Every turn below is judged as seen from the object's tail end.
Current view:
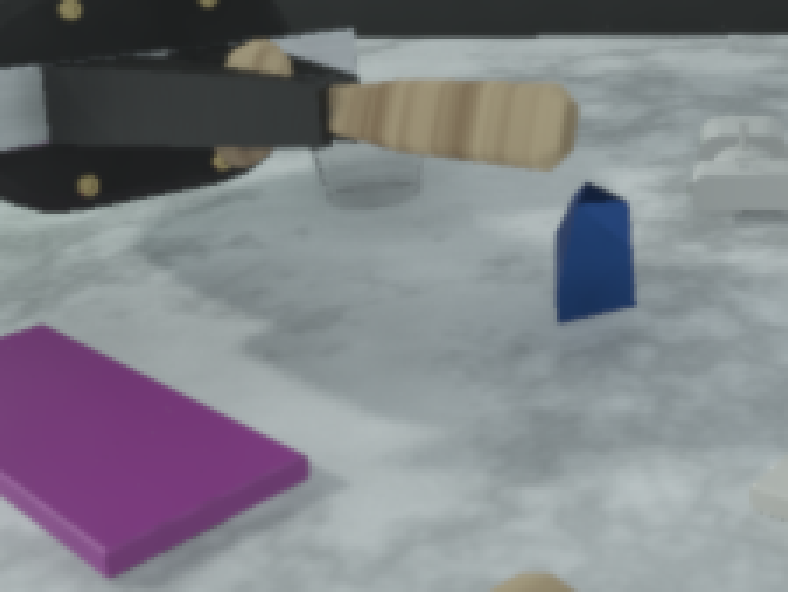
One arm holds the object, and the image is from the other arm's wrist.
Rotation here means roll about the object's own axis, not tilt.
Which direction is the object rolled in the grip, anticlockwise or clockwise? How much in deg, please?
anticlockwise, 18°
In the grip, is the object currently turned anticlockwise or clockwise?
anticlockwise
